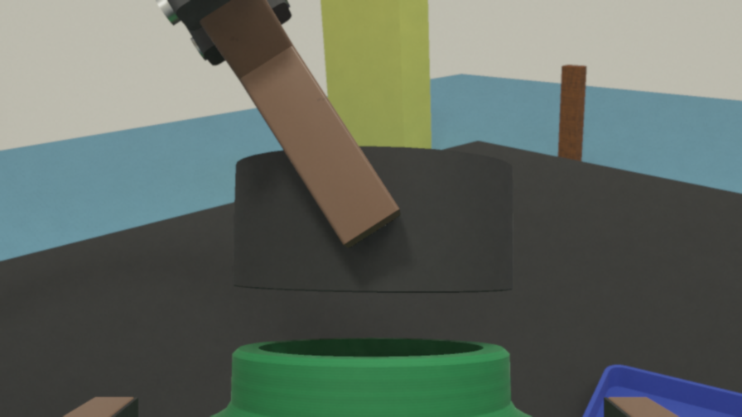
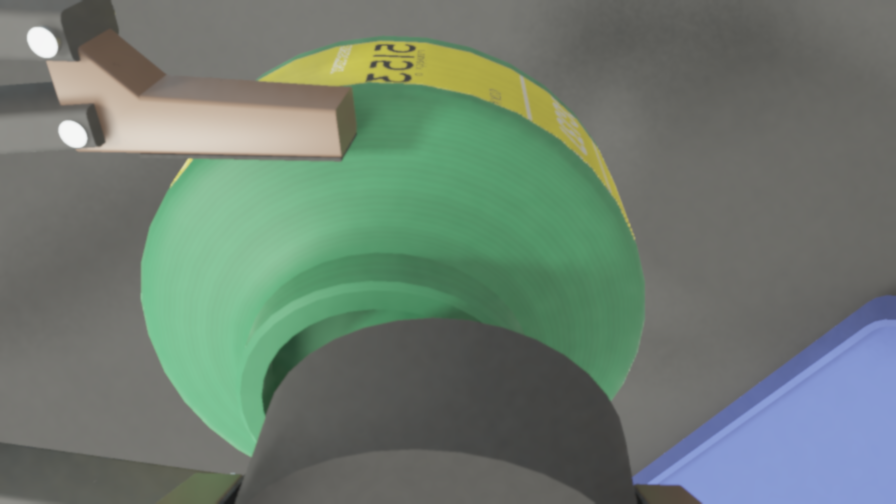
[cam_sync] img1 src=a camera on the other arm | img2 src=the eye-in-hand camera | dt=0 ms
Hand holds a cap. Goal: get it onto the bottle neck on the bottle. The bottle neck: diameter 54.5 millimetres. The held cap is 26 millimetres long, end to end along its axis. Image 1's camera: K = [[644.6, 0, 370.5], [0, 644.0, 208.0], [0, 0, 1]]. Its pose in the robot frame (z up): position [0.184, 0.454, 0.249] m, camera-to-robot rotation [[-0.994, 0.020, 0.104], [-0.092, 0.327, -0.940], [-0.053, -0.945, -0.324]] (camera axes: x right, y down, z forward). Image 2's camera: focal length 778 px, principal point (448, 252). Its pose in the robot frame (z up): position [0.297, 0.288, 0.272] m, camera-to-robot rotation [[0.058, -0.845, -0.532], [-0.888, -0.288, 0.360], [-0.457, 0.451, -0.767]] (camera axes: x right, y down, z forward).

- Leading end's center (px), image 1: (372, 286)
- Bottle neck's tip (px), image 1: (371, 346)
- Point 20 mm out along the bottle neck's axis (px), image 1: (371, 247)
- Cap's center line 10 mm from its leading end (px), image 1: (373, 240)
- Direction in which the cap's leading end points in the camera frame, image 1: [-0.01, 1.00, -0.08]
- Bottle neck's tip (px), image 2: (385, 408)
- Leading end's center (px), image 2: (443, 458)
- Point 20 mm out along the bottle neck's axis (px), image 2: (375, 496)
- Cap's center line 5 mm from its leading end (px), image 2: (441, 482)
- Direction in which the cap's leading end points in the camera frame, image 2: [0.06, -0.55, 0.83]
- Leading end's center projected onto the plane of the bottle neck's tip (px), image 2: (444, 407)
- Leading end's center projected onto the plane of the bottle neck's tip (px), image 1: (372, 342)
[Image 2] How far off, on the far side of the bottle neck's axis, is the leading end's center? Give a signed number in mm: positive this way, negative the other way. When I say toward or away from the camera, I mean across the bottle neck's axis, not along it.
-0.9
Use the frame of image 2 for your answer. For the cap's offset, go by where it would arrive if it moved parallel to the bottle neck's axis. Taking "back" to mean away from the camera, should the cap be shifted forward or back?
back
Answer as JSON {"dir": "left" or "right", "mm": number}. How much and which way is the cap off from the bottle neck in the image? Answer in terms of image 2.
{"dir": "right", "mm": 10.7}
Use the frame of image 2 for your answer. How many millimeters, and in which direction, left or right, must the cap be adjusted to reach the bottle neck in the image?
10.7 mm, left
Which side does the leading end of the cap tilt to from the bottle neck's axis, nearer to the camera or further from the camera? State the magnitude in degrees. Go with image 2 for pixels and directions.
1° nearer
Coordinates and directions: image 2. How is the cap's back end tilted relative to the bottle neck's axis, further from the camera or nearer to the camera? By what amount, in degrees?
1° further
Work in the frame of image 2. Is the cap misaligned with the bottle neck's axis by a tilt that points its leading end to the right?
Yes
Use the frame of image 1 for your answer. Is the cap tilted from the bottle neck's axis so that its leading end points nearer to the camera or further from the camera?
Further
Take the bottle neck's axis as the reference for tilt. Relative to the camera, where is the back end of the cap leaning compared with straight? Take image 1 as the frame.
Toward the camera
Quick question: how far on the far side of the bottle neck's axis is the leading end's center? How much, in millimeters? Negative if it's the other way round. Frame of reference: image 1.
10.7
